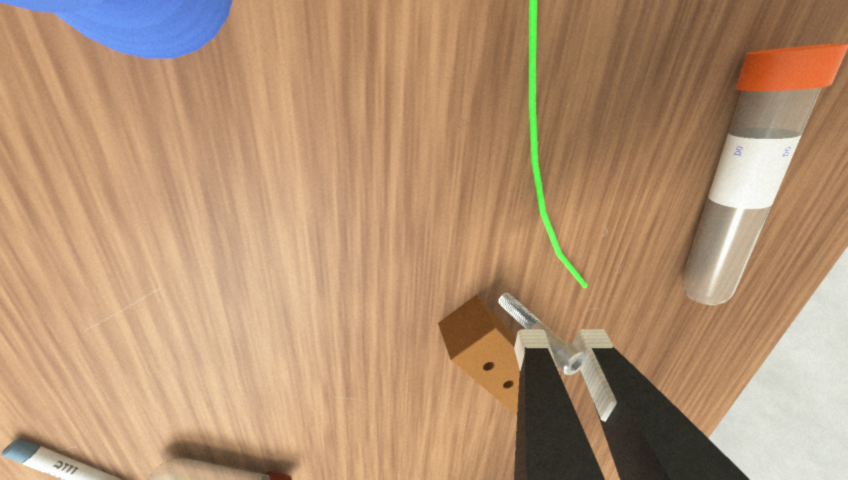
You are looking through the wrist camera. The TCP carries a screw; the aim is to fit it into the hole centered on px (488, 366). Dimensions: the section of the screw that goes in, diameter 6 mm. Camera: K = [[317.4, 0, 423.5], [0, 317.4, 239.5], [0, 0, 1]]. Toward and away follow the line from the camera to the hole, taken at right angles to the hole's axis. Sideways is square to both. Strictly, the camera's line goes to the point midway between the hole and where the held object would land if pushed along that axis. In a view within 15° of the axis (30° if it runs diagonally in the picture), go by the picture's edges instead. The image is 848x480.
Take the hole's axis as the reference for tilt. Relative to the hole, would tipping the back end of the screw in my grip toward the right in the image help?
No

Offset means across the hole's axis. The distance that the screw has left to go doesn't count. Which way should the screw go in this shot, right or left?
It should go left.

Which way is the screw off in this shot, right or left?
It's off to the right.

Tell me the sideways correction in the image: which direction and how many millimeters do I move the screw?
Left, 21 mm

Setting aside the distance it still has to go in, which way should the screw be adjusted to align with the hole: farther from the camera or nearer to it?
Farther

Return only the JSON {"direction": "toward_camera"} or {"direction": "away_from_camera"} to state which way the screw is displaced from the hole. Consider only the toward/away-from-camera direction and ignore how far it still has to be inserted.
{"direction": "toward_camera"}

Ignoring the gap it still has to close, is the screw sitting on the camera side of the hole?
Yes
